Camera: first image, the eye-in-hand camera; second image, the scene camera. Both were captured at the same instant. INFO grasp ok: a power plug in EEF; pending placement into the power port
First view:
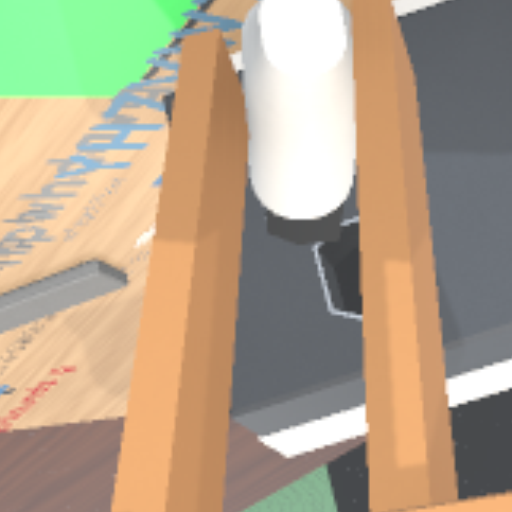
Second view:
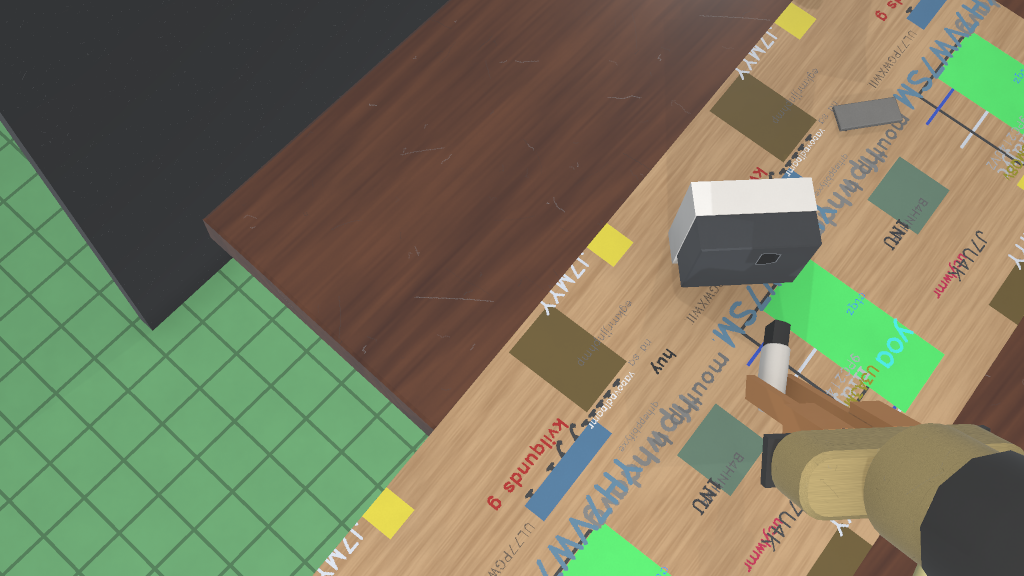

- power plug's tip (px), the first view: (298, 196)
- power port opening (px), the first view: (355, 268)
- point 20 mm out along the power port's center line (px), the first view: (327, 233)
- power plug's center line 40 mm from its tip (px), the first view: (301, 52)
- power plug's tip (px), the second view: (778, 324)
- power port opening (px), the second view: (768, 258)
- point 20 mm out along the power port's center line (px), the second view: (774, 294)
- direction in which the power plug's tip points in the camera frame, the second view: [0.19, -0.93, 0.33]
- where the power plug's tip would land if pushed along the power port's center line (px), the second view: (768, 259)
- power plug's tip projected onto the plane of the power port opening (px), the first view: (352, 264)

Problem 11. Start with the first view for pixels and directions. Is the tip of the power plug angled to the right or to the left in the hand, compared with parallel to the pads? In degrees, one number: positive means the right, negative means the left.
-15

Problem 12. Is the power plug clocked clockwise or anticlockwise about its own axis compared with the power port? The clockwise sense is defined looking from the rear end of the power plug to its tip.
clockwise

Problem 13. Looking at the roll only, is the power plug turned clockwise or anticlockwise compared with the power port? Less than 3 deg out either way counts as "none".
clockwise

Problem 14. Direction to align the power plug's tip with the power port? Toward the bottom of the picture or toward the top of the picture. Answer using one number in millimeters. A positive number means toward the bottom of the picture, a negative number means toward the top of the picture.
0.6

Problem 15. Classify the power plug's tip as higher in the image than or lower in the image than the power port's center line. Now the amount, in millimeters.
higher, 0.6 mm

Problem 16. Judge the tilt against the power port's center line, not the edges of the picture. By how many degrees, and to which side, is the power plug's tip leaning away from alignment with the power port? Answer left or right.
14 degrees, left

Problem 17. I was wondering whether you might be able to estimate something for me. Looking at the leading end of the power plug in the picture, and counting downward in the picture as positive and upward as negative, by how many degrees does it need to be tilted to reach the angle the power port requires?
-5°

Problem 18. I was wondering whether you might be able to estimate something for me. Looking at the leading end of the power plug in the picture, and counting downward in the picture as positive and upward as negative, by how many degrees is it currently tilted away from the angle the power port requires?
+5°

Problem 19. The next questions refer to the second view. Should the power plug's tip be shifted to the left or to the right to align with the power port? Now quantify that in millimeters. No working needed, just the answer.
0.0 mm
